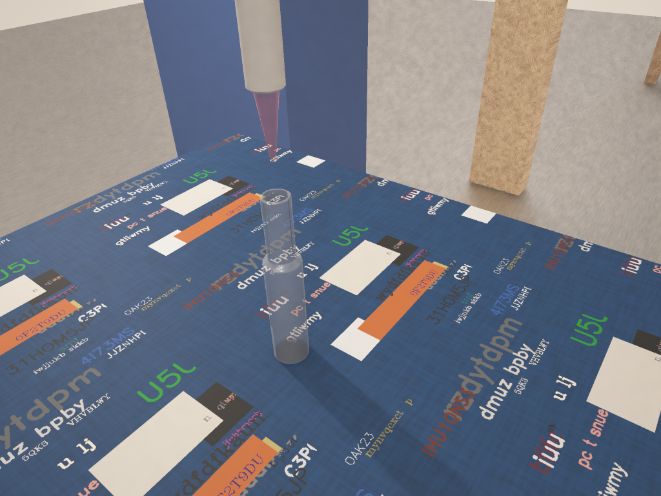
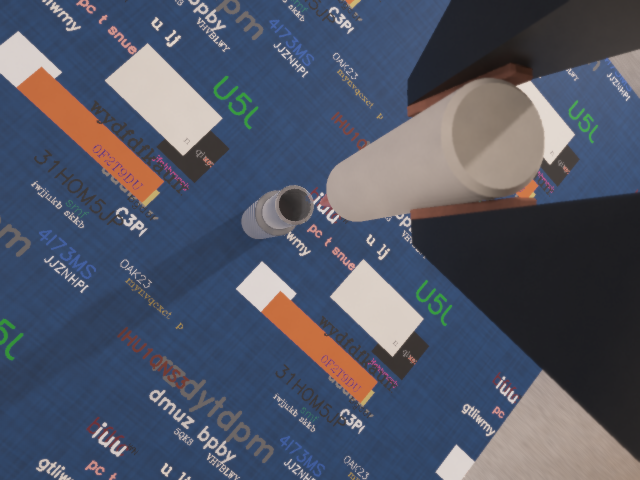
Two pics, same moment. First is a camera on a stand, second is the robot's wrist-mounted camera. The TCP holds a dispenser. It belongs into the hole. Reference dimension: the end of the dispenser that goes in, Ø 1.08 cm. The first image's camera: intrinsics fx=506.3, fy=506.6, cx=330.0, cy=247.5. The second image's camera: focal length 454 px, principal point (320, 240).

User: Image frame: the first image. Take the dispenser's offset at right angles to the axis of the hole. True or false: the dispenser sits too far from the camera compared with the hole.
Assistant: True
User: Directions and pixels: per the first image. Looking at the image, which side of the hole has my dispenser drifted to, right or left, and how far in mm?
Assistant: Right, 0.6 mm
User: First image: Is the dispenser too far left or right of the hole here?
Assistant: right
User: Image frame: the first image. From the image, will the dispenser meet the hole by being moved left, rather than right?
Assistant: Yes
